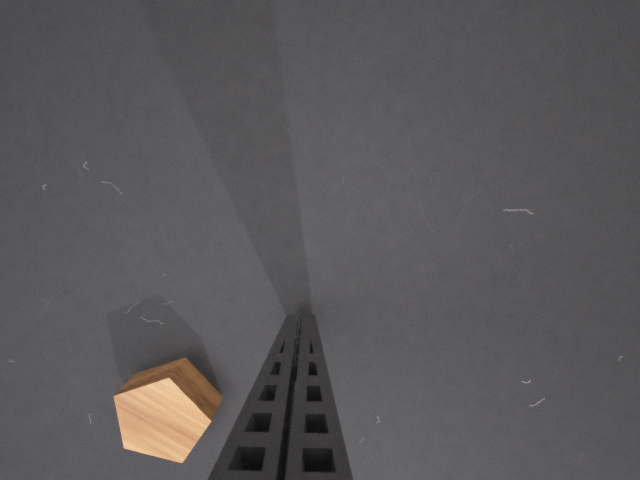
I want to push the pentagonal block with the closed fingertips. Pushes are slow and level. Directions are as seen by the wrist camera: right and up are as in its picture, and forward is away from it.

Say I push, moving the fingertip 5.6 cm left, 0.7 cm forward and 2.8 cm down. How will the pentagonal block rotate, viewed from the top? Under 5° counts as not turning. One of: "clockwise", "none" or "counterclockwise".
counterclockwise
